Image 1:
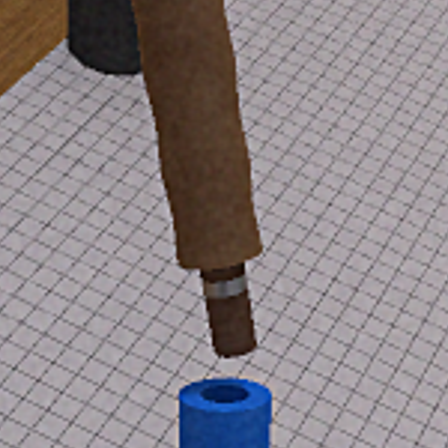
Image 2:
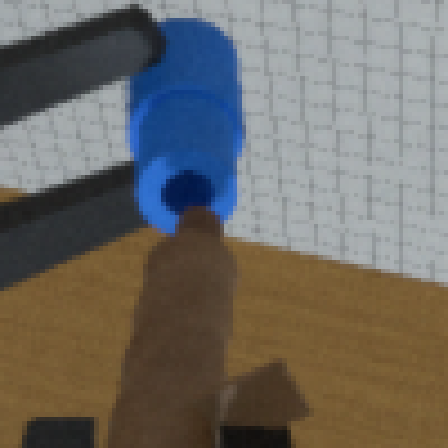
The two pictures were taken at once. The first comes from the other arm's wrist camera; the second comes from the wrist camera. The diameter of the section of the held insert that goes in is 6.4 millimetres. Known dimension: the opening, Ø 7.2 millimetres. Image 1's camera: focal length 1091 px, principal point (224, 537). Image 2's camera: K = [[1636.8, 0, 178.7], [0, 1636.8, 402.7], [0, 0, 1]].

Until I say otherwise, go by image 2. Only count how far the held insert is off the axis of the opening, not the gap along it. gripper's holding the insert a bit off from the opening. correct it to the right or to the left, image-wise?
to the left
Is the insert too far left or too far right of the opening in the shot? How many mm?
Right, 1.4 mm
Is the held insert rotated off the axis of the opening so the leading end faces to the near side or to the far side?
Far side
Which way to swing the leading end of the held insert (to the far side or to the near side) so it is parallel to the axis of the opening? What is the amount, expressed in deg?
Near side, 8°
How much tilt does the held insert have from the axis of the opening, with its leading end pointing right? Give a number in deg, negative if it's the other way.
5
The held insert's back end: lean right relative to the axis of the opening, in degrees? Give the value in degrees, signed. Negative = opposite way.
-5
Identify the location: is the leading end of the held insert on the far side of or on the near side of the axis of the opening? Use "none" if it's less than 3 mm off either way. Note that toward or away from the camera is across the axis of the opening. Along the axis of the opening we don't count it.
none
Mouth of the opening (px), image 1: (225, 394)
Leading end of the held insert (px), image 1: (235, 349)
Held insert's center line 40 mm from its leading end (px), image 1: (186, 53)
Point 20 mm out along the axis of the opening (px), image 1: (225, 257)
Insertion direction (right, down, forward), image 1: [0.00, 0.88, 0.48]
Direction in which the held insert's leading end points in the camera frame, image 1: [0.16, 0.86, 0.49]
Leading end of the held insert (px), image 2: (199, 226)
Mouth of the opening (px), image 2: (187, 194)
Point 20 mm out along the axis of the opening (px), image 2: (190, 279)
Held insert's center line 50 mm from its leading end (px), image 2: (164, 431)
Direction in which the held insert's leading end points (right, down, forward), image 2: [0.09, -0.53, 0.84]
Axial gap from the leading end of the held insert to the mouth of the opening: 0.0065 m
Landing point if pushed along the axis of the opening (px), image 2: (198, 199)
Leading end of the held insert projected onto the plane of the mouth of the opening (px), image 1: (235, 392)
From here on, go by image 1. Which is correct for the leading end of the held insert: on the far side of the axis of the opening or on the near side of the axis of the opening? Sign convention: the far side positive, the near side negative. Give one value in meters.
0.0008
